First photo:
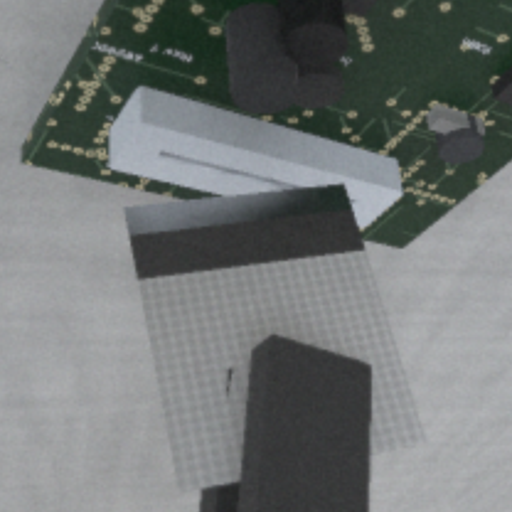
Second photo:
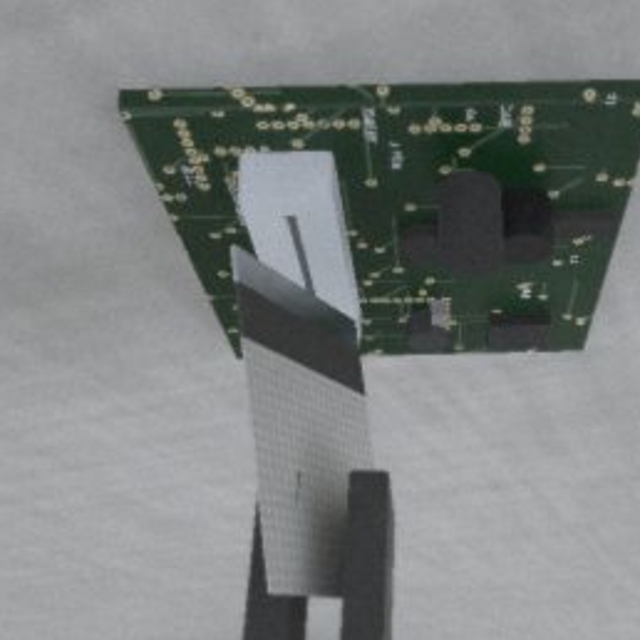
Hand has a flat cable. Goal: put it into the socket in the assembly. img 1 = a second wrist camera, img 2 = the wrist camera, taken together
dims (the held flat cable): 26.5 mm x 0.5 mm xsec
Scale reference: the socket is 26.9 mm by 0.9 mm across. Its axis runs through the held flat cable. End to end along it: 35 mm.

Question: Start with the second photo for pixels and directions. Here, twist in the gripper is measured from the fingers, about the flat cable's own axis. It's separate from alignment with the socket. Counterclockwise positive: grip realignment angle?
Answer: -22°
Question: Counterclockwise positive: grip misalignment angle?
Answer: +22°
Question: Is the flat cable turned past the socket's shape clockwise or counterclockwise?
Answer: counterclockwise
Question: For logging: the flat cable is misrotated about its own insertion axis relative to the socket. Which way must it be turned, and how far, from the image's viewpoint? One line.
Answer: clockwise 23 degrees
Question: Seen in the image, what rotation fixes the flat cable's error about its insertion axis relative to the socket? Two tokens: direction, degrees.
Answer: clockwise 23
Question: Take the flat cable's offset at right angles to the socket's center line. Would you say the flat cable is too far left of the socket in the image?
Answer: Yes
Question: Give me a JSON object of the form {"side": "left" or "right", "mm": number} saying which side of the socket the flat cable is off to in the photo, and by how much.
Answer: {"side": "left", "mm": 0.9}
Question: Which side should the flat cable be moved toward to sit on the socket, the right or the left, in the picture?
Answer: right
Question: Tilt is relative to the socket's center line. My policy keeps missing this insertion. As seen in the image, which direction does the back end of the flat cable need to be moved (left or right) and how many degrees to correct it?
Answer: Left, 8 degrees
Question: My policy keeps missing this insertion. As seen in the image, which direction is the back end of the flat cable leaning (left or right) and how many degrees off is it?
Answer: Right, 8 degrees
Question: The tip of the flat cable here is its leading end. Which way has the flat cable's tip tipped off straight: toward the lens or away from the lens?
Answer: Toward the lens, by 4°.
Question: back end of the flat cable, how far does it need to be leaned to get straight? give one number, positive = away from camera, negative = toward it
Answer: -4°
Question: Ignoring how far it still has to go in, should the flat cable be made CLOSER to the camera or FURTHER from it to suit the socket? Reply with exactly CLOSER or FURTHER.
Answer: FURTHER
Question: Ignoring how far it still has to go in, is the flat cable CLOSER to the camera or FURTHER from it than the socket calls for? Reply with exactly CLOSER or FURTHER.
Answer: CLOSER
